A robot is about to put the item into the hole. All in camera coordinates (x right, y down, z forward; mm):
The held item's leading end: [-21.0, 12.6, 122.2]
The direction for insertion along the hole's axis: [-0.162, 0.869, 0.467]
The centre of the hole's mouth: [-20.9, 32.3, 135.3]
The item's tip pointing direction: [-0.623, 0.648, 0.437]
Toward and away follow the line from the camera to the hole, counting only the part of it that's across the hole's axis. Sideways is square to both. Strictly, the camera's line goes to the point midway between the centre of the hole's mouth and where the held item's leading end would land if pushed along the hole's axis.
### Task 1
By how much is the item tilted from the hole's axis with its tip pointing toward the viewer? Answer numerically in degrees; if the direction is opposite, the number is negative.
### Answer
-7.5
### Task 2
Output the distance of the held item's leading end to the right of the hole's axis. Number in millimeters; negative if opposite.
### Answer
-4.1
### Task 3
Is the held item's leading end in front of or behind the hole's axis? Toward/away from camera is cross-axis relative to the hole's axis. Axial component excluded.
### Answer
in front
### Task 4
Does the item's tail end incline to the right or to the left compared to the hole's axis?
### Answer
right
